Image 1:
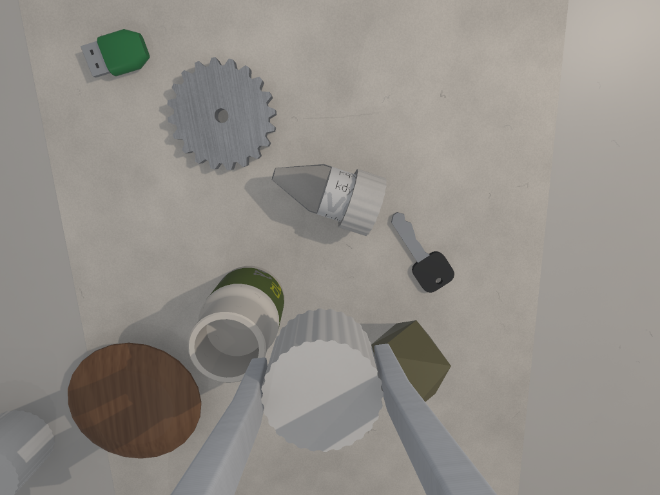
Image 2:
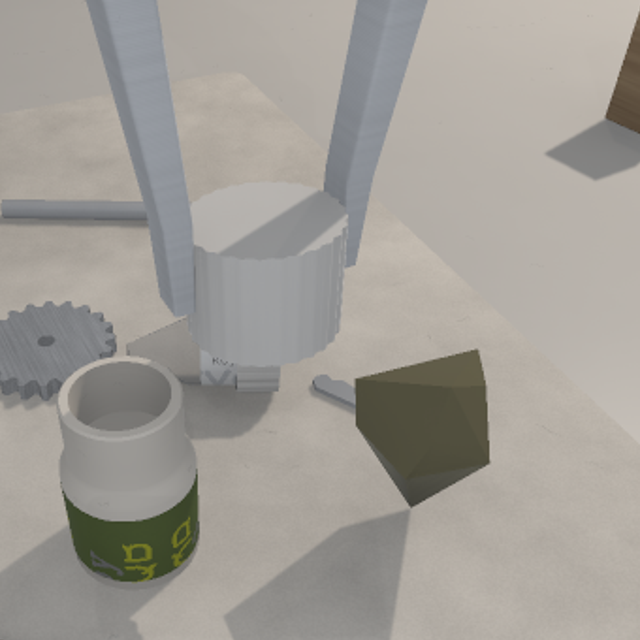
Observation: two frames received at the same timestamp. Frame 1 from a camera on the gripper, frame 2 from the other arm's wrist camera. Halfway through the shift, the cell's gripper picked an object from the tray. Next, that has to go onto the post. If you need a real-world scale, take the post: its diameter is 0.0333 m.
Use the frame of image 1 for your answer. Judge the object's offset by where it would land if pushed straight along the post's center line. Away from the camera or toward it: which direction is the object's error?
Toward the camera.
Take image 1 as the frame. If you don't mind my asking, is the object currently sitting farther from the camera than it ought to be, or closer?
closer
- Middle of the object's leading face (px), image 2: (263, 321)
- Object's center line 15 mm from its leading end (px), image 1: (322, 374)
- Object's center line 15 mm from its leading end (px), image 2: (263, 271)
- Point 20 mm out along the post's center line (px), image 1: (214, 375)
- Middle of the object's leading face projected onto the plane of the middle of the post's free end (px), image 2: (262, 355)
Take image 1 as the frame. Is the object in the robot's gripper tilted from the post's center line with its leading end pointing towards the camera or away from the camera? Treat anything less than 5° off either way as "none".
none
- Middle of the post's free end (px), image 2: (119, 394)
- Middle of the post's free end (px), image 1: (226, 348)
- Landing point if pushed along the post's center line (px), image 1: (322, 342)
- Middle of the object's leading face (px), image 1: (322, 355)
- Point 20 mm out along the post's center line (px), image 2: (112, 333)
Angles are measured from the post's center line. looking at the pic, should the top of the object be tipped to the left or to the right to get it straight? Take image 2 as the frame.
right
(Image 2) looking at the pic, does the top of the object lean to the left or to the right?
left
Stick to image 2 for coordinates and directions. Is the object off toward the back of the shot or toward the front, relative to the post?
Toward the back
